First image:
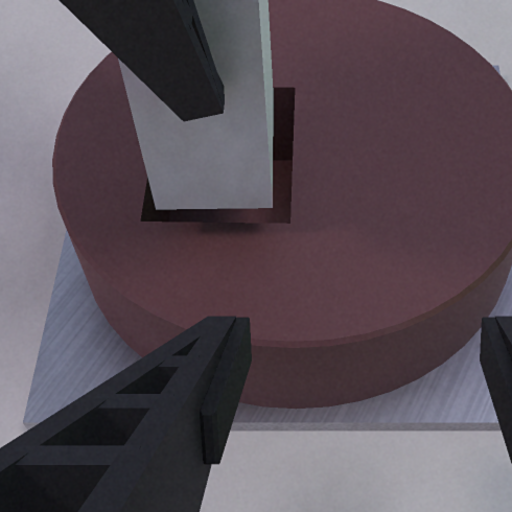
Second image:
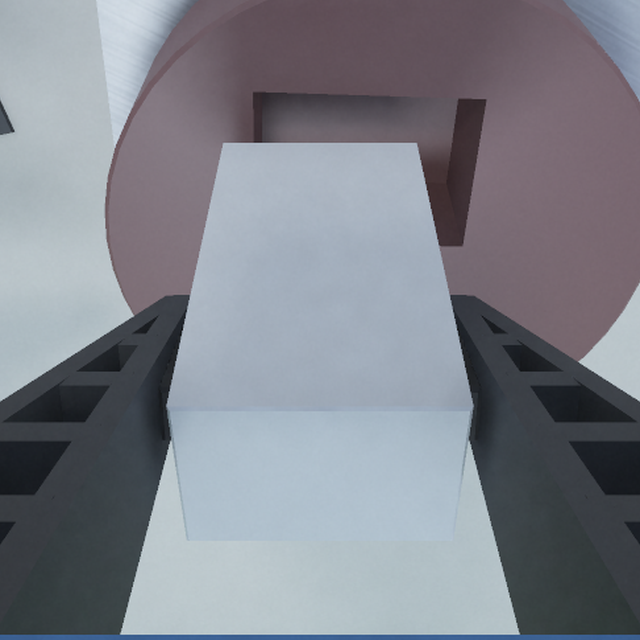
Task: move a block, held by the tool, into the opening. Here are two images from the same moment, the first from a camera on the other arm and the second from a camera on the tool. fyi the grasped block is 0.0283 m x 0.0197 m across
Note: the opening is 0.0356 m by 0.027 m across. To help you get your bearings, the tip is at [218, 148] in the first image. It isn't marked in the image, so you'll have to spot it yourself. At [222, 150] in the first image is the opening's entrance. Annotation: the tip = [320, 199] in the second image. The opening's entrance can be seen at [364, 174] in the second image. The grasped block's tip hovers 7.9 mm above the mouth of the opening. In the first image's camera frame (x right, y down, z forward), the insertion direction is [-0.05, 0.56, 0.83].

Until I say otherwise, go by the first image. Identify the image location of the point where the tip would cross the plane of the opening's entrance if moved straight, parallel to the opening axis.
[222, 178]
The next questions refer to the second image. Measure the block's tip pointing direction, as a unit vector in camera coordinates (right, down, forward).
[0.00, -0.57, 0.82]
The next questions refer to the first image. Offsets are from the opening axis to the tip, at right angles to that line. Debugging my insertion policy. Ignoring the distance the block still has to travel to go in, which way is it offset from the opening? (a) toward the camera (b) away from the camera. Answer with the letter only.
a
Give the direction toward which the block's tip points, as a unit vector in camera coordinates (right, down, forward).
[-0.05, 0.56, 0.83]
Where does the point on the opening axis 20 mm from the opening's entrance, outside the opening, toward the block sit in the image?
[212, 70]
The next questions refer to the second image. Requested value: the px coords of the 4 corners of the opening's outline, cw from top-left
[252, 91], [486, 99], [462, 246], [255, 240]
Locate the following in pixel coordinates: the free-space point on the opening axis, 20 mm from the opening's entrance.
[370, 242]
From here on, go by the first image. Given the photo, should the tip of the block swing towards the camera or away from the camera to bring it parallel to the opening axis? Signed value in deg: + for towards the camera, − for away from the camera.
0.0
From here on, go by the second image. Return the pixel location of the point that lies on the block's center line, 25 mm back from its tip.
[320, 299]
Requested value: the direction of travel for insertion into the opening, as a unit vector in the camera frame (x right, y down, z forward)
[0.00, -0.57, 0.82]
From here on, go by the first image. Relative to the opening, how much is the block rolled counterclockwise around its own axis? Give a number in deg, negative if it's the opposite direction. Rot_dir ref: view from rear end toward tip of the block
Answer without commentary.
2.0
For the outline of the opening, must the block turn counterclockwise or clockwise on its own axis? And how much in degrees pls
2.0° clockwise
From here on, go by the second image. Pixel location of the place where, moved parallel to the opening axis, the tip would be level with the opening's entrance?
[320, 174]
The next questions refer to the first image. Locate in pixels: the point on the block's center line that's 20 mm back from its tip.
[206, 62]
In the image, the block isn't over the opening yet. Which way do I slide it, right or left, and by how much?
Right, 0.8 mm
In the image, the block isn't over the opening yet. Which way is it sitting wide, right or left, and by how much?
Left, 0.8 mm
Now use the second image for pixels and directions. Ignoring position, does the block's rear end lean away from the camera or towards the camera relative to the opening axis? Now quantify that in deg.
0.0°
